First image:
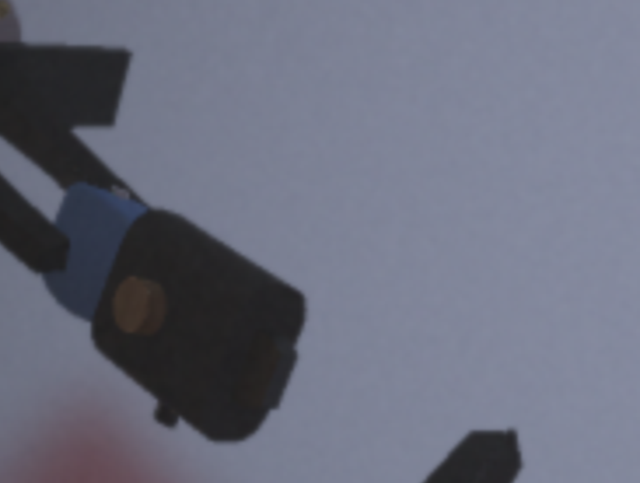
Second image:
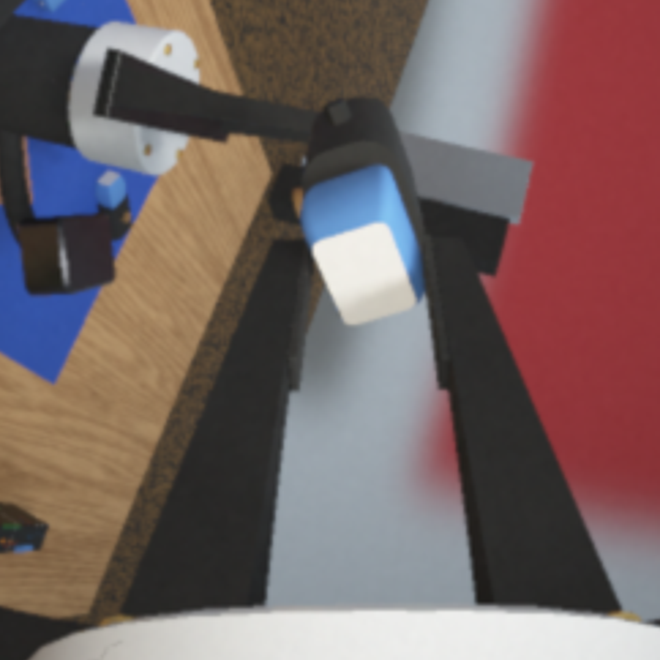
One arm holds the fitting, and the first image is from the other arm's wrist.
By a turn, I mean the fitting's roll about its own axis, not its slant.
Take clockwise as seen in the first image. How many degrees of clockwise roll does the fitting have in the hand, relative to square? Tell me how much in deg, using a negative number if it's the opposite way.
19

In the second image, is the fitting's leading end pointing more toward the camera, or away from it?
Away
